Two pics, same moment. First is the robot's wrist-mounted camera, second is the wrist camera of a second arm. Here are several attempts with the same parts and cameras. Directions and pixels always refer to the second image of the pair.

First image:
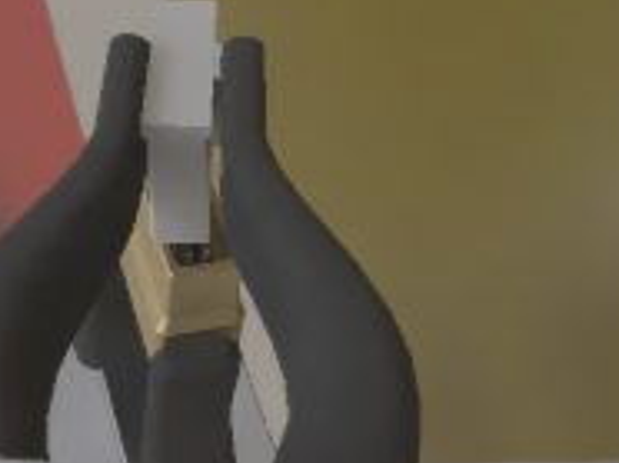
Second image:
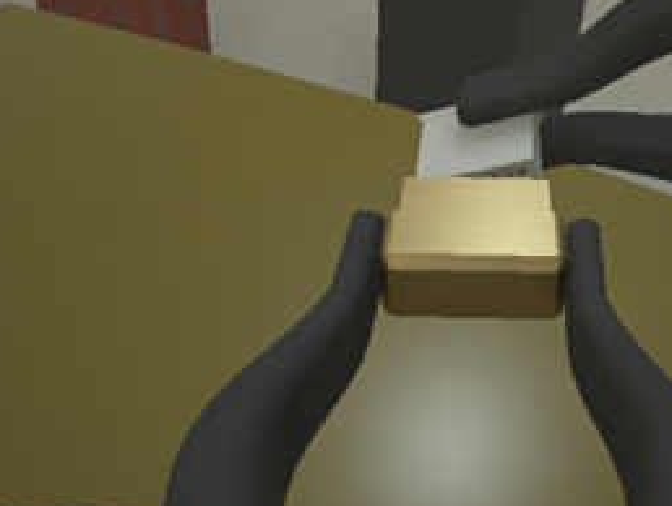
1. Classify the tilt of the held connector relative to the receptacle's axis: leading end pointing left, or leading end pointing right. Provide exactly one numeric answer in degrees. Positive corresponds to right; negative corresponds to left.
0
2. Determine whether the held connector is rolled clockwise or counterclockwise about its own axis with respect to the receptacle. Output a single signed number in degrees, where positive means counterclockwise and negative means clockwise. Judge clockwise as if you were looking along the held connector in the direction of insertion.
-18
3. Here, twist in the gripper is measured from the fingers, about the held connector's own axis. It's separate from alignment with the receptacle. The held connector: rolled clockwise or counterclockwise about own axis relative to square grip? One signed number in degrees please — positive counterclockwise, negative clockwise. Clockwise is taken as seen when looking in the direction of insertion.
0
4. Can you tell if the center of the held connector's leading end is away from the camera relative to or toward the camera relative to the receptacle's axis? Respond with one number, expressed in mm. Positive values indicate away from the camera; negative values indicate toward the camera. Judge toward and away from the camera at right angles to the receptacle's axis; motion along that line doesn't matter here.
0
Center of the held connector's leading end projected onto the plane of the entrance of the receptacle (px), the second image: (477, 201)

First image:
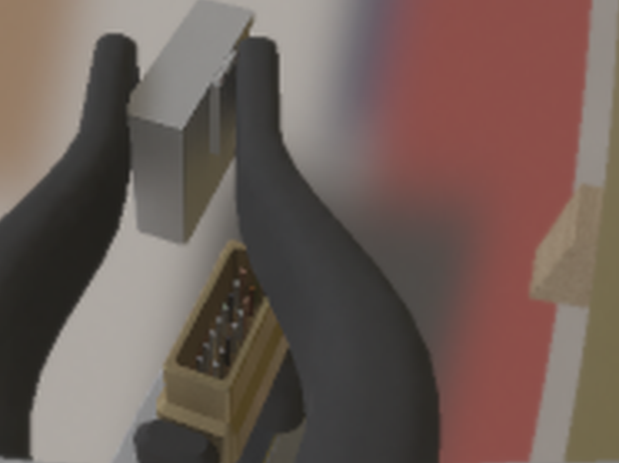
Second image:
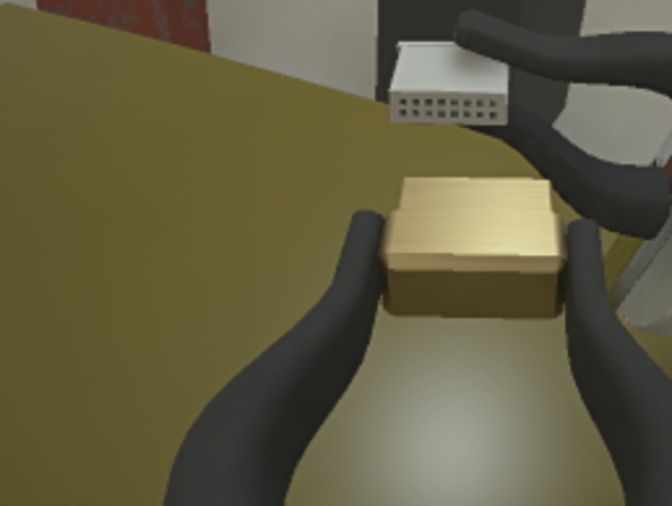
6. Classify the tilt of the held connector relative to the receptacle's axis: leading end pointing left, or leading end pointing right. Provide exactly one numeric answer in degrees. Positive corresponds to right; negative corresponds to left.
0
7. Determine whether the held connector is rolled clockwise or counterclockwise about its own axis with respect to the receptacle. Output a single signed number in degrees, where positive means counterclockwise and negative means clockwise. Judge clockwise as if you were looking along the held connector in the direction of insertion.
1
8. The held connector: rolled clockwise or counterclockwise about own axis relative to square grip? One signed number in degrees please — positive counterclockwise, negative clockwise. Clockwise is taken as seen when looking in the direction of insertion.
-20
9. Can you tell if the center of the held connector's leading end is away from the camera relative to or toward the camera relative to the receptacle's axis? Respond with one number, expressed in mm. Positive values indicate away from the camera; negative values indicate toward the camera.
-8
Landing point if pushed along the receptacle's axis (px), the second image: (441, 162)

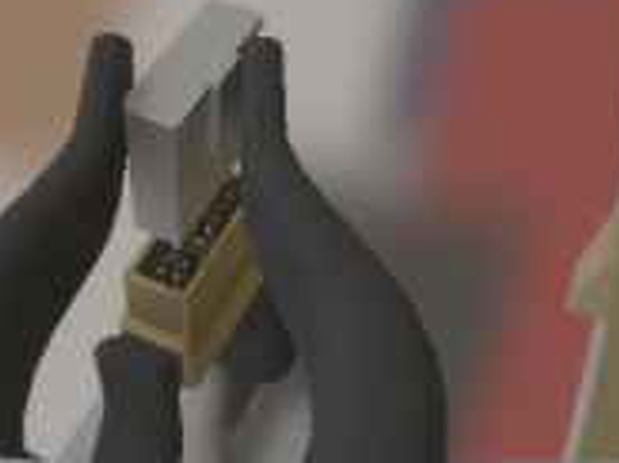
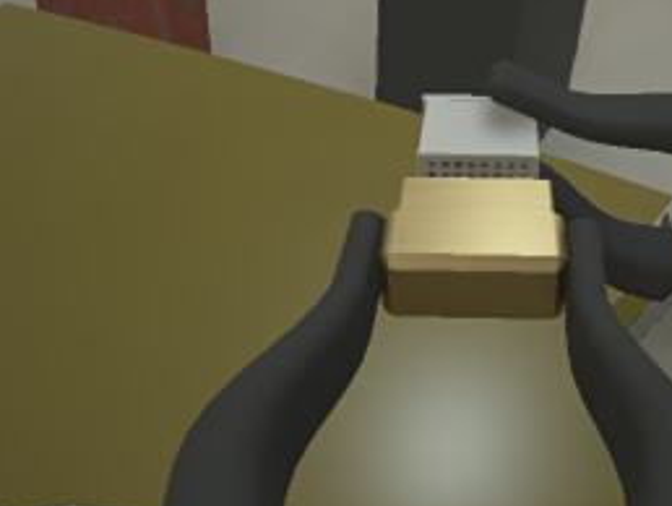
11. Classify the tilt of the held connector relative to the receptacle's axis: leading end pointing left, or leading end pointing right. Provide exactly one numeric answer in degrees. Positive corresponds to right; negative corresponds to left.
0
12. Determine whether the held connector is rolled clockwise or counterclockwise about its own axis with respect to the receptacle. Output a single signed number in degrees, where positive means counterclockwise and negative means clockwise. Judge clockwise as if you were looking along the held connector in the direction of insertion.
0
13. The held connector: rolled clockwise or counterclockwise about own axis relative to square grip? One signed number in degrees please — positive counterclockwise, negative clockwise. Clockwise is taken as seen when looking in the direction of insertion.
-25
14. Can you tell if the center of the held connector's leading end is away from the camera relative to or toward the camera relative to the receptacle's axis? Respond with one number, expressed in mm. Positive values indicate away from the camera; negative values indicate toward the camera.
0
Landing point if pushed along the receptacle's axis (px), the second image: (476, 201)

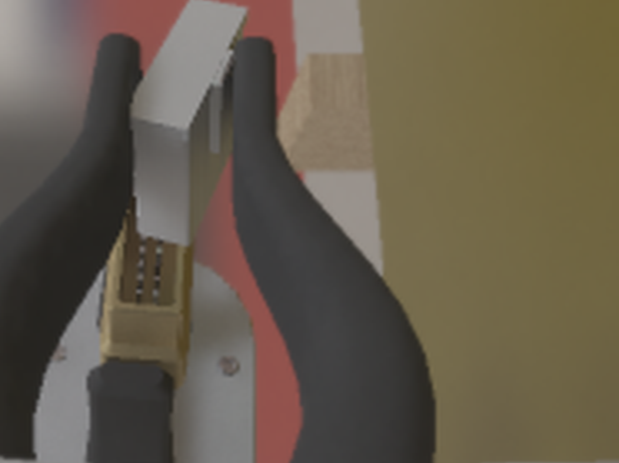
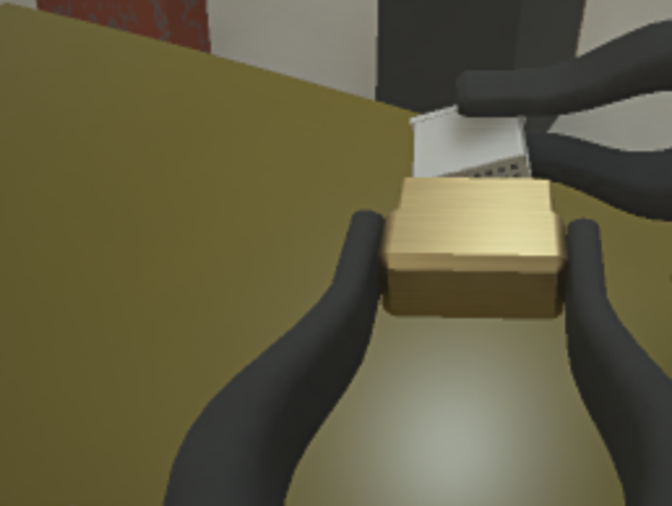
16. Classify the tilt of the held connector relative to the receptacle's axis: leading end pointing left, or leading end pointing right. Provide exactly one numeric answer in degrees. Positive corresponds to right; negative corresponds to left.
5
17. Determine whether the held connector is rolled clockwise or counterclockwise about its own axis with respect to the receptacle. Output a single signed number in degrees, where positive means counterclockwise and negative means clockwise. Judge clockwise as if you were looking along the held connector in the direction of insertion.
-16
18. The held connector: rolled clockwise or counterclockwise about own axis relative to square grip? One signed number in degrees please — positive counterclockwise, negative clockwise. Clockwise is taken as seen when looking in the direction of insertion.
-16
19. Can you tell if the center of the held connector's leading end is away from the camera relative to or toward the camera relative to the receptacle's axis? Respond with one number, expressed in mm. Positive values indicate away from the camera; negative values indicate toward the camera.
5
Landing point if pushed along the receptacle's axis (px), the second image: (470, 223)
